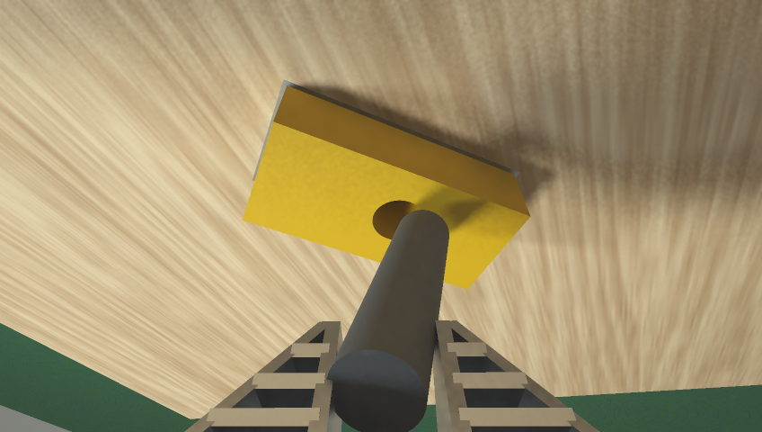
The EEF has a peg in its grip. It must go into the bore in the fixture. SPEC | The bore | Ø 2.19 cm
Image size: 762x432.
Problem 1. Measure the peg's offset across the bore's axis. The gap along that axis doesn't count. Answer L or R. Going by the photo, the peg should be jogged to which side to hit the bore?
L

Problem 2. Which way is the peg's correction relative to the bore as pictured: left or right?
Left

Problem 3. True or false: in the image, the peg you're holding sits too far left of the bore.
False

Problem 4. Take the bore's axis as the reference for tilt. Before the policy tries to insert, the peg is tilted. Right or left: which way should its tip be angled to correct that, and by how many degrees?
Left, 8.7 degrees

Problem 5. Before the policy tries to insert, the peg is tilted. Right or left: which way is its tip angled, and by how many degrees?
Right, 8.7 degrees

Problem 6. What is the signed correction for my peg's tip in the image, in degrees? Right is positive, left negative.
-8.7°

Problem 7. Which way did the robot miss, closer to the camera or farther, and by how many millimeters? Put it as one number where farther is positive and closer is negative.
-1 mm

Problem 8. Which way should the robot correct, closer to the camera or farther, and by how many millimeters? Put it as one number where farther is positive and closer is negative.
+1 mm

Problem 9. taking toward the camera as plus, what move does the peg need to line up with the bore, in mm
-1 mm

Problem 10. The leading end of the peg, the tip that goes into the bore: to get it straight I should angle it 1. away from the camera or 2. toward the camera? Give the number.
2

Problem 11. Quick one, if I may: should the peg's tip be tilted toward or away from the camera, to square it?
Toward

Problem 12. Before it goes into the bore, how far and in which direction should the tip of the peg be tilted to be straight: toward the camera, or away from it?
23.5° toward the camera
